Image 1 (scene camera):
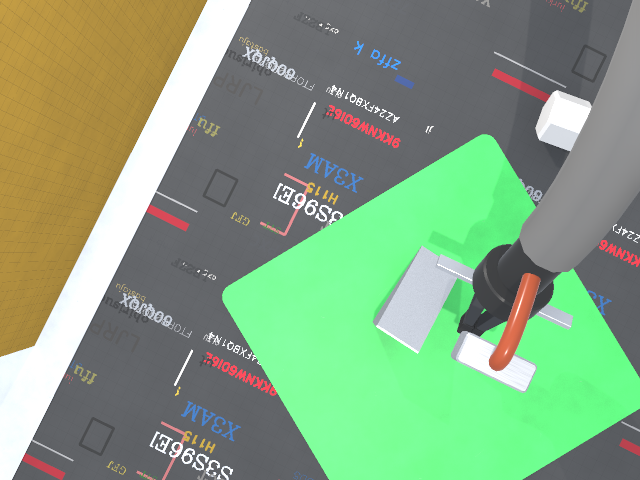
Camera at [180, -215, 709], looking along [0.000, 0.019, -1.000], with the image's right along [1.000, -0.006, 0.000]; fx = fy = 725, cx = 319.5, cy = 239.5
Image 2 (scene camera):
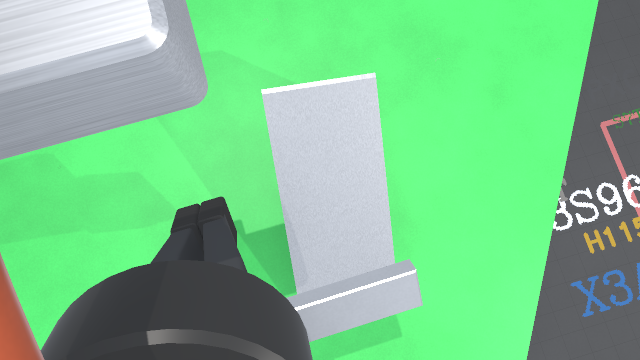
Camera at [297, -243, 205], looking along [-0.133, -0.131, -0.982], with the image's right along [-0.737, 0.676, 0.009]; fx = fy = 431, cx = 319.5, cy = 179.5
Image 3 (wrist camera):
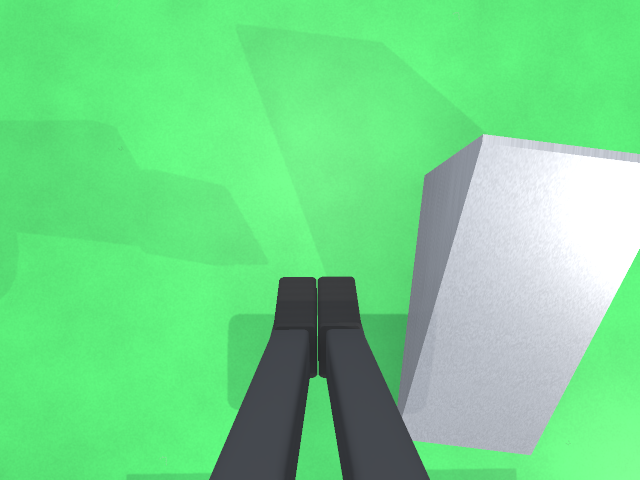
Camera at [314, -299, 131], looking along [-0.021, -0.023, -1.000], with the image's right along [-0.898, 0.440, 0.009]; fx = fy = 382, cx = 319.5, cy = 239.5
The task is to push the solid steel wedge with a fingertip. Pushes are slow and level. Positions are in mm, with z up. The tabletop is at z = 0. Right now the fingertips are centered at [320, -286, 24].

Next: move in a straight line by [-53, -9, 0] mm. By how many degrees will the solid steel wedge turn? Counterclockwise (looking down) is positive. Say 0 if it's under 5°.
-21

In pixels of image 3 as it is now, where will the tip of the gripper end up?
[472, 189]

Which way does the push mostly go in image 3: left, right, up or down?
right
